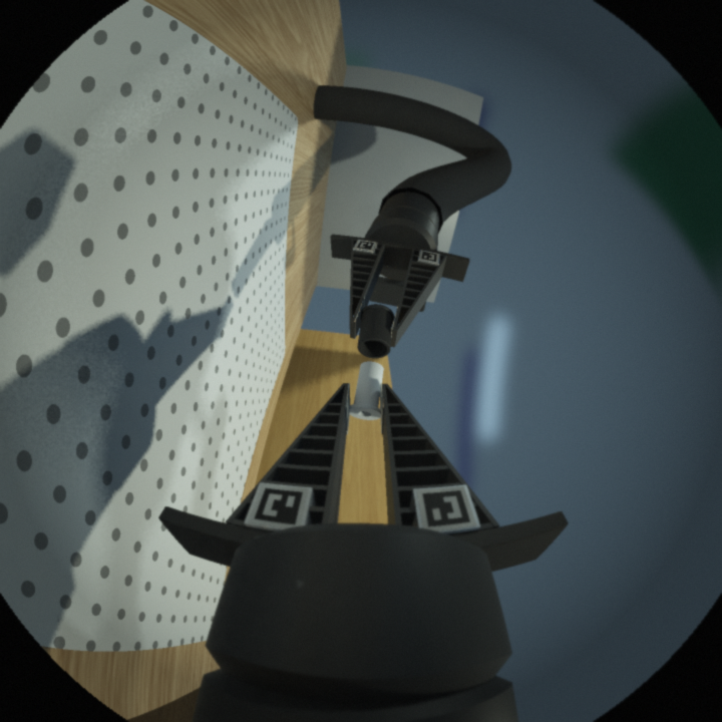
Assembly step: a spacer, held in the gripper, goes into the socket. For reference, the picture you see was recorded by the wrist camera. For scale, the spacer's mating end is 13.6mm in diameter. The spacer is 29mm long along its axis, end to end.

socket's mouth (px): (373, 349)
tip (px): (371, 367)
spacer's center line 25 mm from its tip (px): (365, 407)
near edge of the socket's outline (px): (374, 340)
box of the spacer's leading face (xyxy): [360, 361, 383, 373]
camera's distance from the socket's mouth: 16.2 cm
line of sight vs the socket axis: 53°
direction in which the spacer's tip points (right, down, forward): [0.15, -0.84, 0.52]
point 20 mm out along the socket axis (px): (370, 377)
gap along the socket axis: 12 mm
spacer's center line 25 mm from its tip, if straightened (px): (367, 406)
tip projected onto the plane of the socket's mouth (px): (373, 350)
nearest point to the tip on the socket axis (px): (372, 366)
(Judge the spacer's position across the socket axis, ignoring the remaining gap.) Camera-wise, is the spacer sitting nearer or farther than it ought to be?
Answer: farther
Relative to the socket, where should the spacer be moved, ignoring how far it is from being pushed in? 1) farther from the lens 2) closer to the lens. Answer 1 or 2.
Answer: 2
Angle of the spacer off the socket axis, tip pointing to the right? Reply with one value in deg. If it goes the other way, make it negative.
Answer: 2
